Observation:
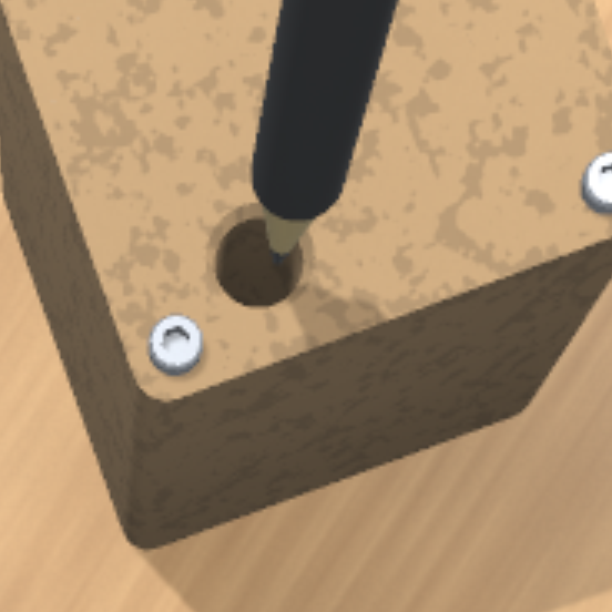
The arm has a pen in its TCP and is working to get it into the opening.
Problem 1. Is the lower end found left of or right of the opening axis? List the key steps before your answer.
Lower end at x=277, y=260, opening at x=260, y=258
Gap along the axis ≈ 2.1 mm
Pushed straight in, it lands at x=275, y=269
Its miss has a component of 17.3 px right
Scale that way ≈ 8.75 px/mm
Offset = 17.3 / 8.75 = 2.0 mm
Final answer: right
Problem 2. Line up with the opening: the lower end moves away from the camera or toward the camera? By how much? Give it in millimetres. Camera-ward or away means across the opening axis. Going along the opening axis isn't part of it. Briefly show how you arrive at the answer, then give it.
Lower end at x=277, y=260, opening at x=260, y=258
Gap along the axis ≈ 2.1 mm
Pushed straight in, it lands at x=275, y=269
Its miss has a component of 8.3 px toward the camera
Scale that way ≈ 8.88 px/mm
Offset = 8.3 / 8.88 = 0.9 mm
Final answer: 0.9 mm away
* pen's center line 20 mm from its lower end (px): x=300, y=161
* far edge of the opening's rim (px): x=270, y=213
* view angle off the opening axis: 27 degrees
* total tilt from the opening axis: 0 degrees
